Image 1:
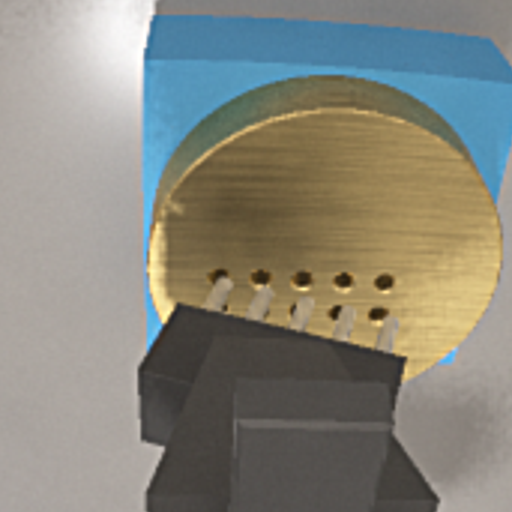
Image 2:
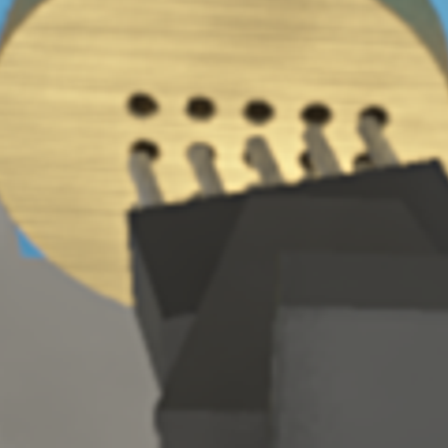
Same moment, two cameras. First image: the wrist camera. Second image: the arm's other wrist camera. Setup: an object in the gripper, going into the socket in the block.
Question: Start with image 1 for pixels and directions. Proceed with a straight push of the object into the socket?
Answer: No. Swing the object's rear end 18° to the right and 3° further from the camera, pivoting on its leading end. Then push it straight in.

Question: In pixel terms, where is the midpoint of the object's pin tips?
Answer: (304, 319)

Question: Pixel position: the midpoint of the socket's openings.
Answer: (301, 297)

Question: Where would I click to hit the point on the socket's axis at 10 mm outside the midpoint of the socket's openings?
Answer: (305, 329)

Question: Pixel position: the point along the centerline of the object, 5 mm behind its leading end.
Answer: (298, 335)

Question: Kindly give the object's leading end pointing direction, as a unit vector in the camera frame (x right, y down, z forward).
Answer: [0.27, -0.70, 0.67]

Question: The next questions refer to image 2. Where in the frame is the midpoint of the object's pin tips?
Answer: (254, 166)

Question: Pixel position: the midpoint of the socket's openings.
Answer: (257, 135)

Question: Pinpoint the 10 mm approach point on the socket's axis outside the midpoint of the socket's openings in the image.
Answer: (255, 182)

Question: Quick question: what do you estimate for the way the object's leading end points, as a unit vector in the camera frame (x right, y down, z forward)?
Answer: [-0.33, -0.71, 0.62]

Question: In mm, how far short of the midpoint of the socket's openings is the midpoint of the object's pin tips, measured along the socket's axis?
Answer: 6.8 mm

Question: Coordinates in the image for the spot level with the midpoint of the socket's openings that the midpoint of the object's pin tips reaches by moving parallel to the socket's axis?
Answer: (256, 135)

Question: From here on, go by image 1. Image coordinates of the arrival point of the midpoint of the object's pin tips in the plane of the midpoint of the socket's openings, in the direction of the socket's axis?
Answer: (302, 297)
